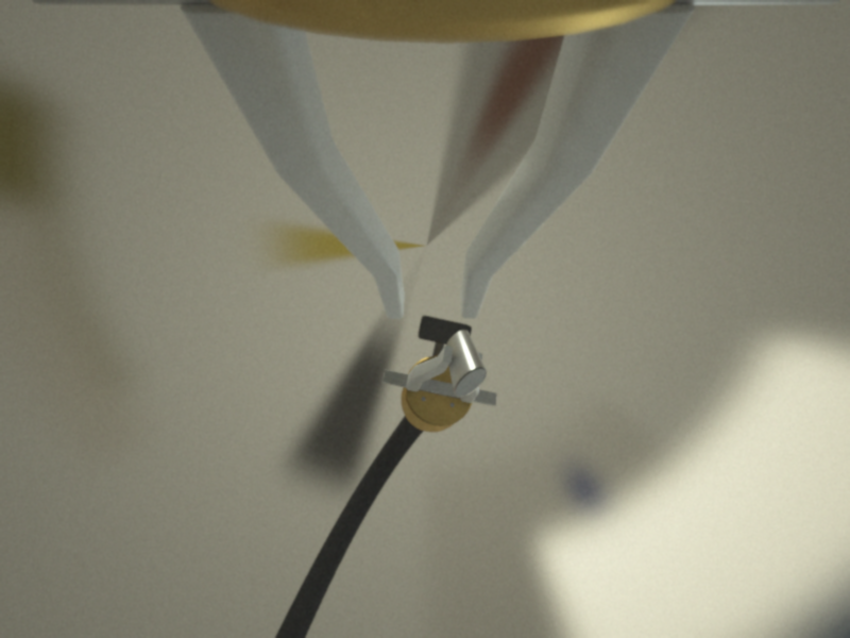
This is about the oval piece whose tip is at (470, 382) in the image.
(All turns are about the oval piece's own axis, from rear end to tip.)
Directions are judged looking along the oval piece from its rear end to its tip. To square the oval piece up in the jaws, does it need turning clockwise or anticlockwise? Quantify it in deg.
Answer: Clockwise, 31.5°
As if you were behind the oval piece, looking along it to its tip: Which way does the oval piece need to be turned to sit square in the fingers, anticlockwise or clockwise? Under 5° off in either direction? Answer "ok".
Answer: Clockwise
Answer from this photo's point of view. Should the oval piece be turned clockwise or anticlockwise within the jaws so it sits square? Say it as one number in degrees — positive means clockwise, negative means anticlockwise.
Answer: -31.5
